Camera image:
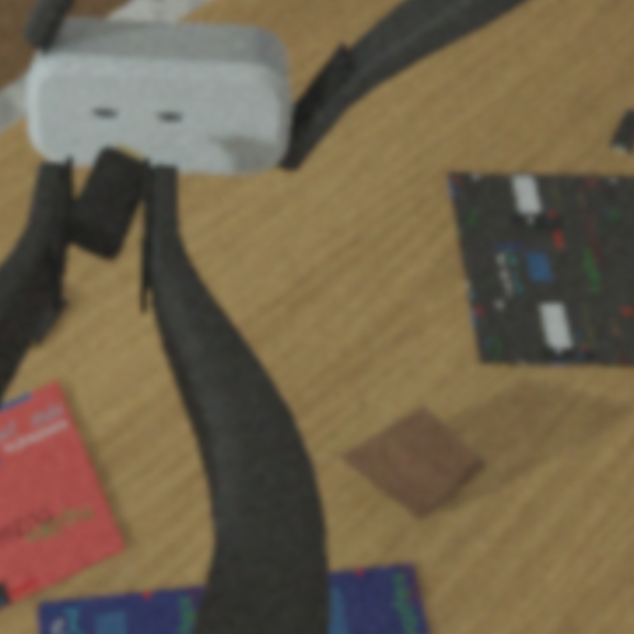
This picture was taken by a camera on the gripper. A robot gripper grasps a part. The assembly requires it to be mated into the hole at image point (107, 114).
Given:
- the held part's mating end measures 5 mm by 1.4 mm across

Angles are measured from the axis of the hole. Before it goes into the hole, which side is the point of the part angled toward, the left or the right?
It's angled toward the right.
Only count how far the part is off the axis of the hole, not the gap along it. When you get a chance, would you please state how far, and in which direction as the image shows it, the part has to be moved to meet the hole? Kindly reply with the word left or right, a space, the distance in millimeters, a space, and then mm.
left 5.1 mm
